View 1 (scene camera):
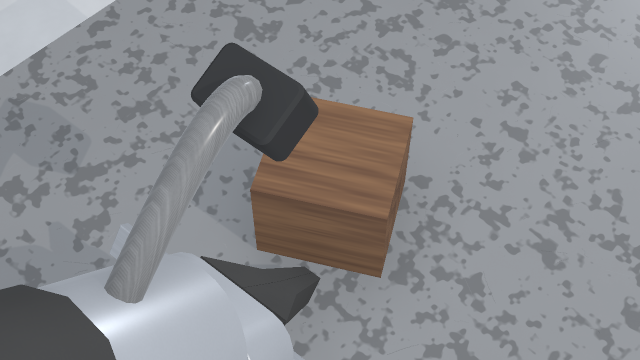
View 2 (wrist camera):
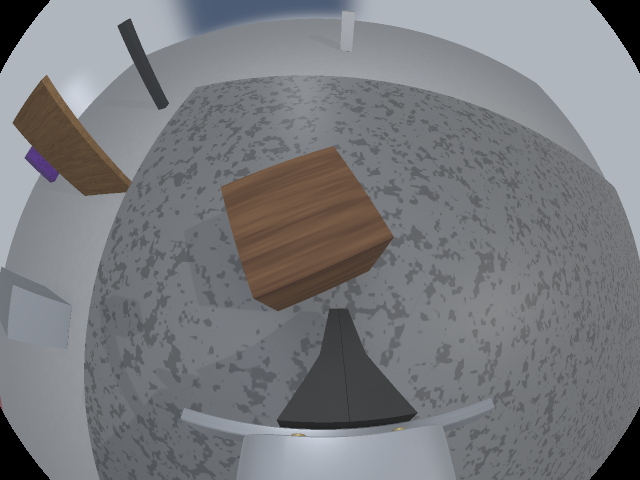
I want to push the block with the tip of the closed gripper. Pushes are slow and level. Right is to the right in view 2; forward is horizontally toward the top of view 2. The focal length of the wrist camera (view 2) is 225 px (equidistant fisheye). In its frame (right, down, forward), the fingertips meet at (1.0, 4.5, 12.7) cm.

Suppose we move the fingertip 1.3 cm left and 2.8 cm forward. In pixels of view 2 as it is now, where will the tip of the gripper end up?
(316, 270)

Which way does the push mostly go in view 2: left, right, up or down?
up

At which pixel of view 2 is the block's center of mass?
(303, 233)

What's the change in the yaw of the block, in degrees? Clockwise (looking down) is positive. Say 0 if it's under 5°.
0

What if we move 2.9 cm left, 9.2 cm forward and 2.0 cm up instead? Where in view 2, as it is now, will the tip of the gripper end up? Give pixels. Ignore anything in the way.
(292, 169)

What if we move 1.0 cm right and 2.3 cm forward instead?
(353, 279)

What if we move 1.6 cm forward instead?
(337, 290)

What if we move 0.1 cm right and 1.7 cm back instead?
(340, 345)
